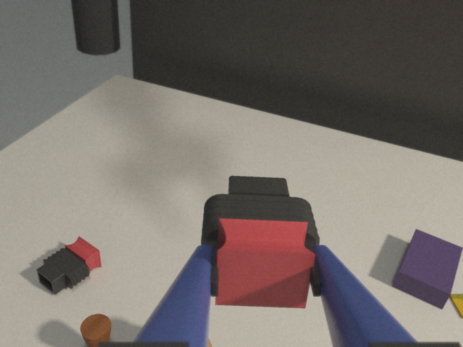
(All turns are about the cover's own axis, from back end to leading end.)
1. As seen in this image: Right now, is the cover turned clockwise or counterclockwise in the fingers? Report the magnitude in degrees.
3° clockwise
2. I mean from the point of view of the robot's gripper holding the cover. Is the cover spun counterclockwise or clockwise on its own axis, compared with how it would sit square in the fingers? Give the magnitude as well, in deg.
3° clockwise
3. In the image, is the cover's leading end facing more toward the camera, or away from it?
Away
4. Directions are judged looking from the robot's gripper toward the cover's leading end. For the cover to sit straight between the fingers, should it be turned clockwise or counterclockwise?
Counterclockwise
